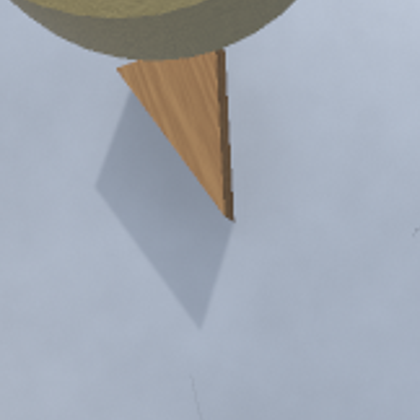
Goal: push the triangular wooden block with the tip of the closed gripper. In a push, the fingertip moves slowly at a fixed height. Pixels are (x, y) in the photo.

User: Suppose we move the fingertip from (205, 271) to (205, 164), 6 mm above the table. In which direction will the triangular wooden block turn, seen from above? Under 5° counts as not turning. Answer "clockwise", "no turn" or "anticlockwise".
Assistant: anticlockwise
